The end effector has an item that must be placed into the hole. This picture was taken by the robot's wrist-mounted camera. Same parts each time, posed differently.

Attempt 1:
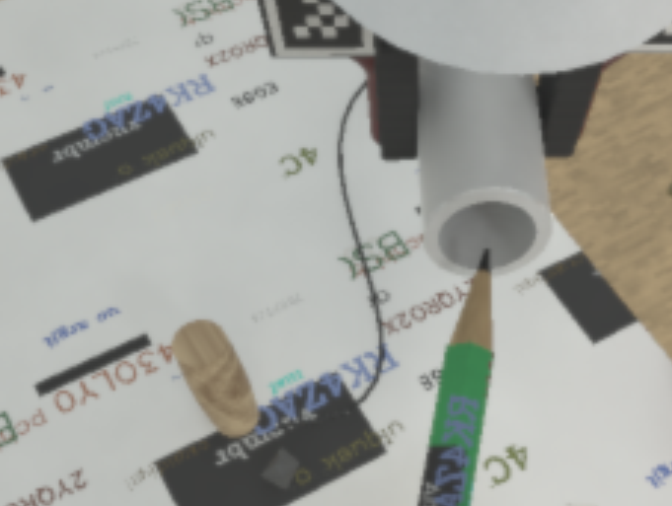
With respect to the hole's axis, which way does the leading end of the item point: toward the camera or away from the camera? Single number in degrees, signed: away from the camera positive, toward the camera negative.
-1
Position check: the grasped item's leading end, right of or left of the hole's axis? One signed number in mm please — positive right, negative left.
-0.1

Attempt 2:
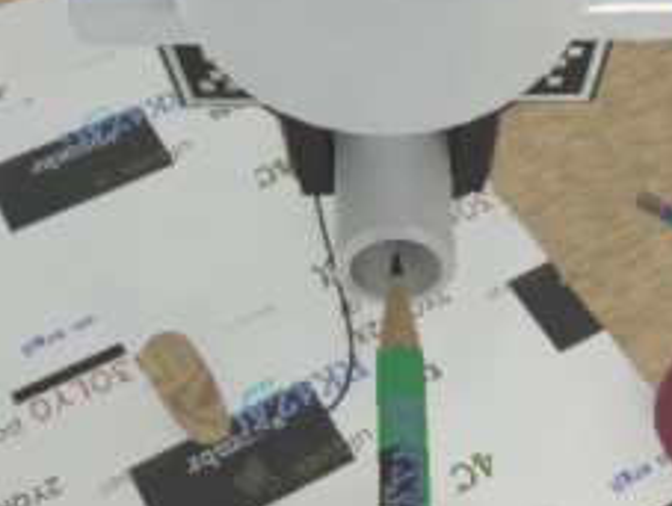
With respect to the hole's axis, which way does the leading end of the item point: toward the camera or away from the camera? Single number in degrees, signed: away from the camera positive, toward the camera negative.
0
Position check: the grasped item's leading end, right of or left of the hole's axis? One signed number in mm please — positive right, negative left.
0.1

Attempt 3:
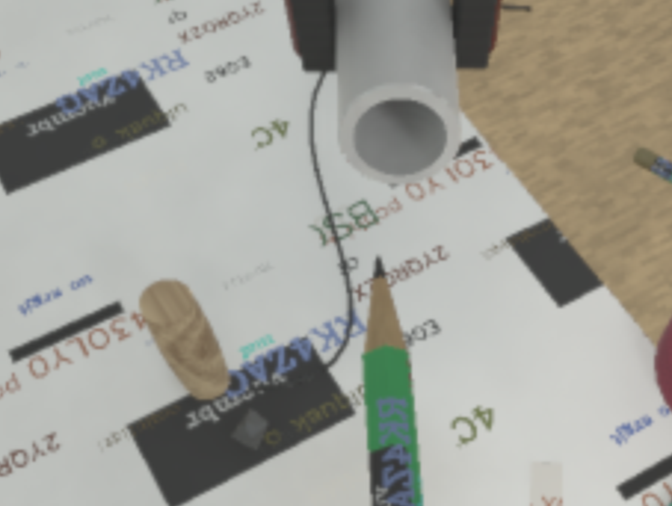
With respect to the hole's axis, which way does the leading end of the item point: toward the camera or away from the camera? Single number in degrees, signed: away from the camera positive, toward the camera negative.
0
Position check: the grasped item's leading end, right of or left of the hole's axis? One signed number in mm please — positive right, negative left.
-5.0

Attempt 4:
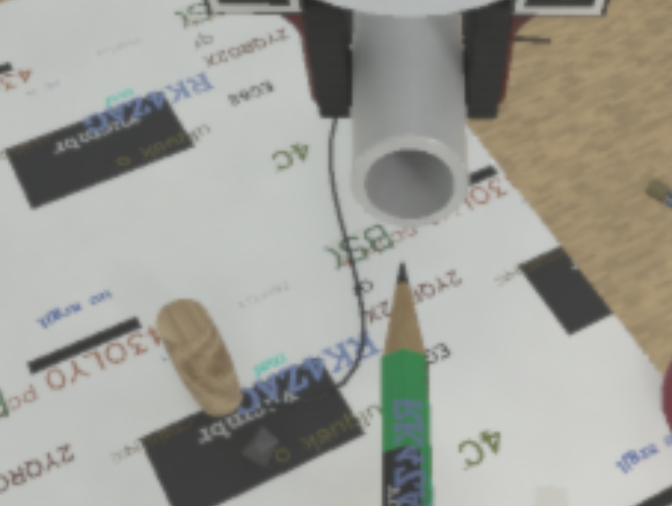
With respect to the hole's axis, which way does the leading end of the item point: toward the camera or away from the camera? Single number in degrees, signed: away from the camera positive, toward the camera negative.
1
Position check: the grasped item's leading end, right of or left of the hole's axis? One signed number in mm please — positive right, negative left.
-1.6

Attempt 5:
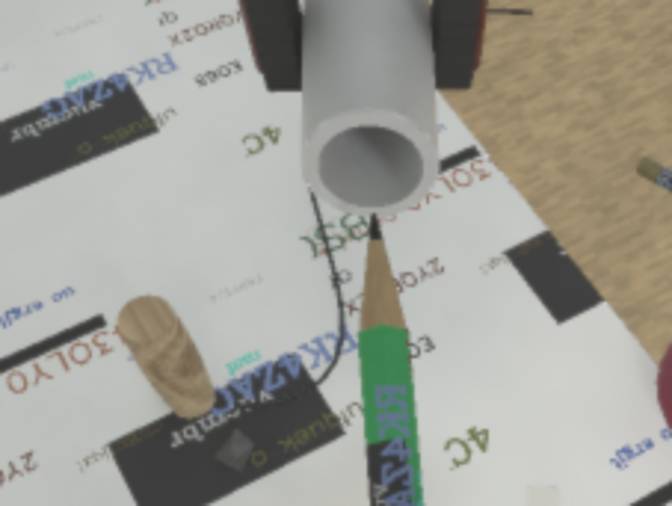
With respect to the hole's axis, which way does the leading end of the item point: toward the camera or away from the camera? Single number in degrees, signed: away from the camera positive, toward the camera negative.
-9
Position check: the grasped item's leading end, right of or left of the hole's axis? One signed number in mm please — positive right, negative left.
0.3

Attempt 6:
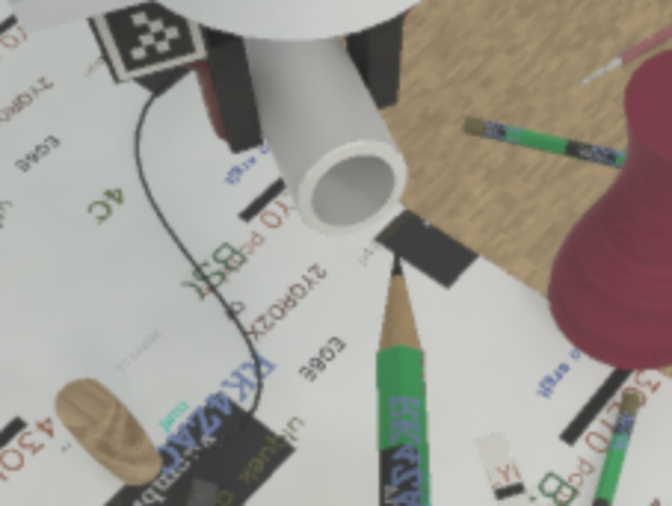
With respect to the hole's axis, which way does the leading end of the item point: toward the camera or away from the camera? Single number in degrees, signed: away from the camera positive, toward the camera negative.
6
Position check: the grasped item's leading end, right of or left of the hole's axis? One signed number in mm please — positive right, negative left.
1.9

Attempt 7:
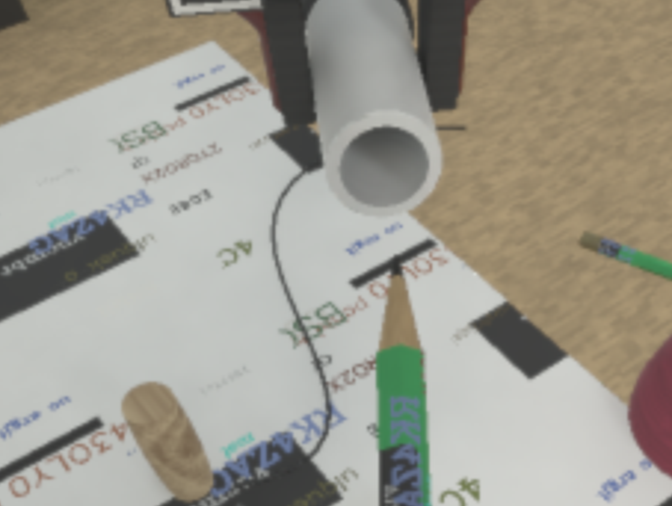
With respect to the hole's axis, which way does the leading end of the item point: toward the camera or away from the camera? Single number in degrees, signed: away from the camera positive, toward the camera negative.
-8
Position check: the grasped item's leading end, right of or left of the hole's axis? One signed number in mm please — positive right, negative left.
-1.1

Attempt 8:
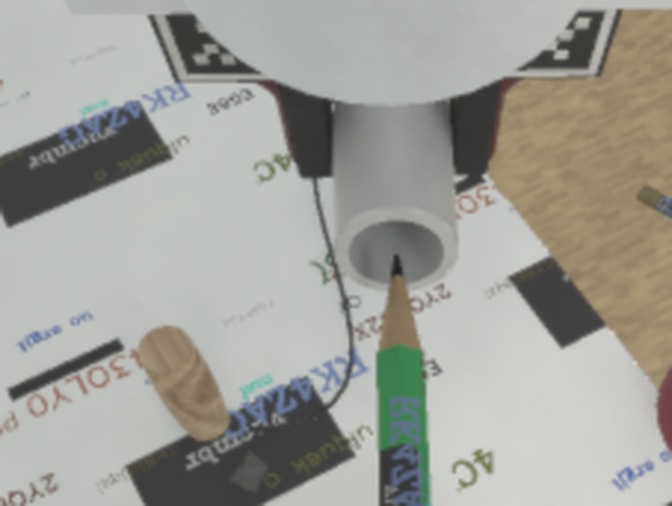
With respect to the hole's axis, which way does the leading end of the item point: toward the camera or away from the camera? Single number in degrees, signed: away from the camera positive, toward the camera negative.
0
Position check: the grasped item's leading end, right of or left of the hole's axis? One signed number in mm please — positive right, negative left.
0.0
